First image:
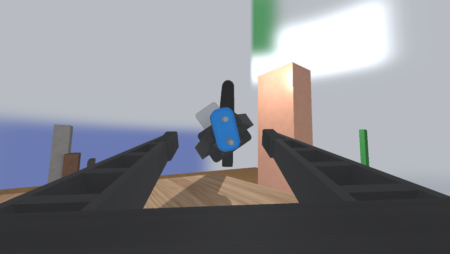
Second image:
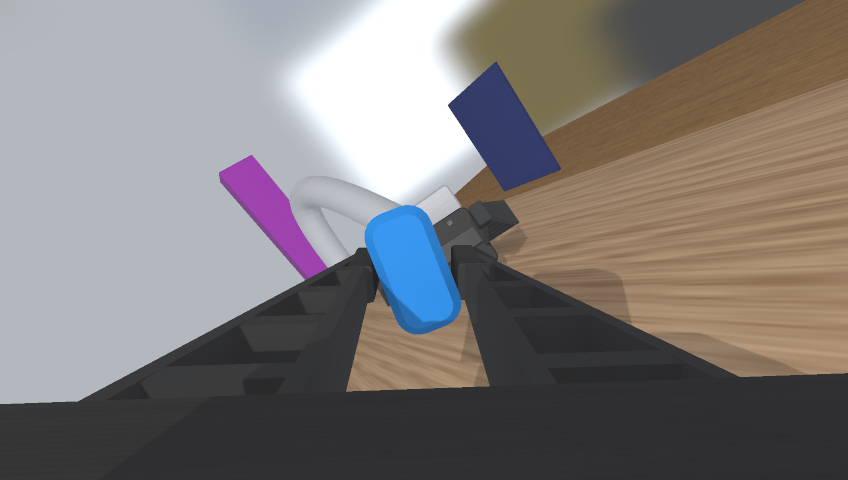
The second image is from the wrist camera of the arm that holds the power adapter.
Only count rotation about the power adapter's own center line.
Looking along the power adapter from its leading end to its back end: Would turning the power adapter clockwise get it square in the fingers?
No

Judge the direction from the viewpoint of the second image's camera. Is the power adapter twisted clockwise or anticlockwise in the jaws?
Anticlockwise

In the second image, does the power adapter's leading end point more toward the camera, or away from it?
Away

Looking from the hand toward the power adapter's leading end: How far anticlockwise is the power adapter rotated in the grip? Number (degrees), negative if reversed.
20

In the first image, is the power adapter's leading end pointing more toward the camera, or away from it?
Toward

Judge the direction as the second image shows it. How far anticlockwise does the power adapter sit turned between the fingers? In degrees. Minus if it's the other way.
20
